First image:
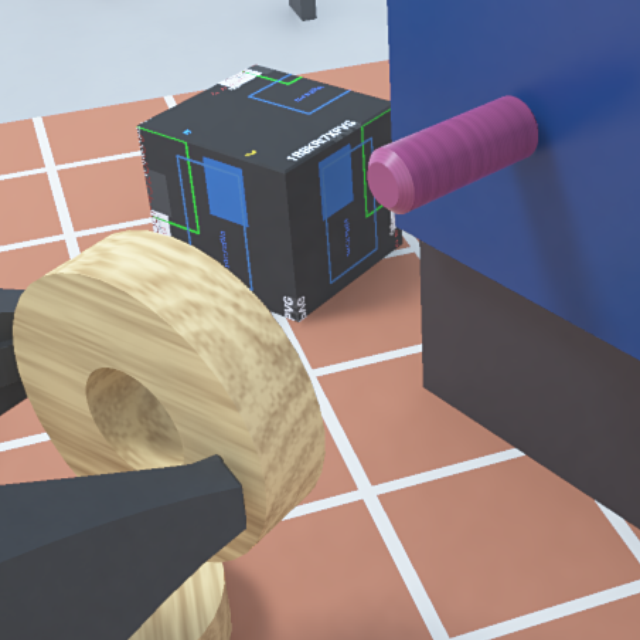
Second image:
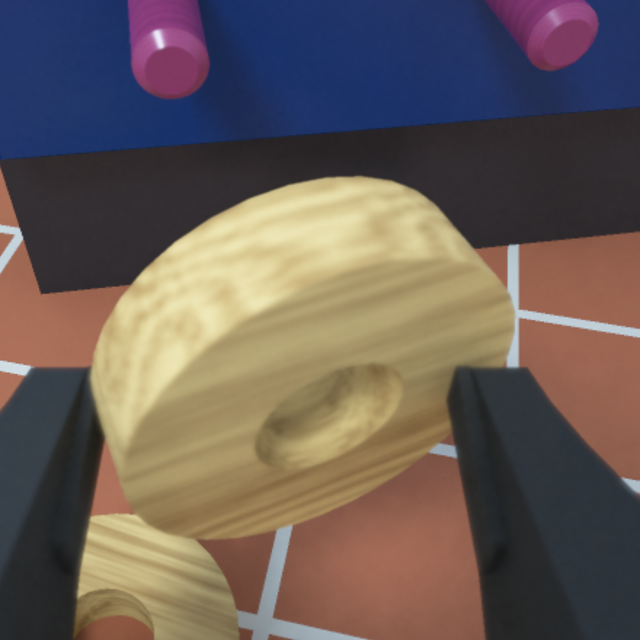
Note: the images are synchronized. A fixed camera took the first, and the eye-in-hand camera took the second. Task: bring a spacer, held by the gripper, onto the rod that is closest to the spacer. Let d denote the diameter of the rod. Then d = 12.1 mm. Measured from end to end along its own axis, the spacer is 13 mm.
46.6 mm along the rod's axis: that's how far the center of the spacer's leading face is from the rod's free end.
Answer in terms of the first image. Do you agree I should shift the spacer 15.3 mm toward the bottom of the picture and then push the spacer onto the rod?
No. That move goes the wrong way. Tilt the spacer's rear end 9° toward the top of the picture and 11° to the far side, pivoting on its leading end. Move the spacer 15.3 mm toward the top of the picture. Then push it straight on.
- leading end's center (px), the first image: [197, 376]
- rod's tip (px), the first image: [382, 185]
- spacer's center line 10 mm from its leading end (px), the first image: [150, 411]
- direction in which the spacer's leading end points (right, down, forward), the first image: [0.56, -0.49, 0.67]
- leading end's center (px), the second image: [284, 336]
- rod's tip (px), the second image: [171, 71]
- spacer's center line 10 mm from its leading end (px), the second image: [318, 396]
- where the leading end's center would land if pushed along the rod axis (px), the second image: [238, 128]
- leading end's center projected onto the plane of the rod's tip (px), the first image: [423, 263]
